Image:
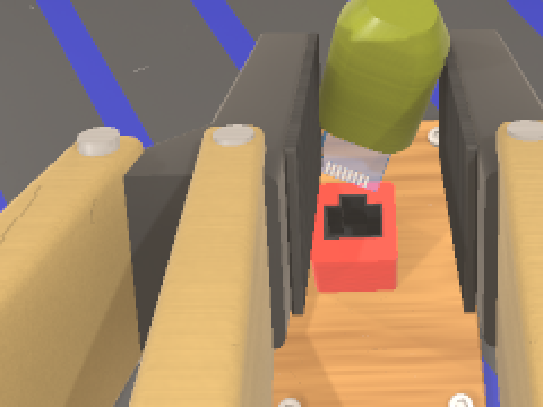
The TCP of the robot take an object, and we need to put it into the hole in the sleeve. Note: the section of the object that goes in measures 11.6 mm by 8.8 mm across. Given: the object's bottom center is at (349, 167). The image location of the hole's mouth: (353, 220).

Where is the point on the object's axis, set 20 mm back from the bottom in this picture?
(373, 96)
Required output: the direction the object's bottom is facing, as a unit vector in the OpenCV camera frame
[-0.19, 0.71, 0.68]
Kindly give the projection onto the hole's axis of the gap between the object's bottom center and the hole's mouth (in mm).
41.8
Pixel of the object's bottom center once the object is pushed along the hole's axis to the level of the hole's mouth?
(357, 257)
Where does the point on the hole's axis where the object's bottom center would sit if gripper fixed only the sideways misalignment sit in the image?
(345, 126)
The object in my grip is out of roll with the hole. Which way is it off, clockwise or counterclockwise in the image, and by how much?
Clockwise, by 18°.
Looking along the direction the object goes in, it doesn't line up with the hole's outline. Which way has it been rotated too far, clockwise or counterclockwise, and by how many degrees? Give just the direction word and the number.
clockwise 18
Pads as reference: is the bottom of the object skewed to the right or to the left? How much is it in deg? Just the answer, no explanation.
13 degrees left
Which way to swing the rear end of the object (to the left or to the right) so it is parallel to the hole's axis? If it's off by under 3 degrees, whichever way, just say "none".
left
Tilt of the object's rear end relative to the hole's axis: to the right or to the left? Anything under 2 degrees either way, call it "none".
right
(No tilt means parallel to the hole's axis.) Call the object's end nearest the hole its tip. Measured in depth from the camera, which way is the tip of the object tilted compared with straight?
Toward the camera
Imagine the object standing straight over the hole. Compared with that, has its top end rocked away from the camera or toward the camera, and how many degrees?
Away from the camera, 7 degrees.
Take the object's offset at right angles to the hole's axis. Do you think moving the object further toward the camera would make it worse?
Yes
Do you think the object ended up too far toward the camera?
Yes
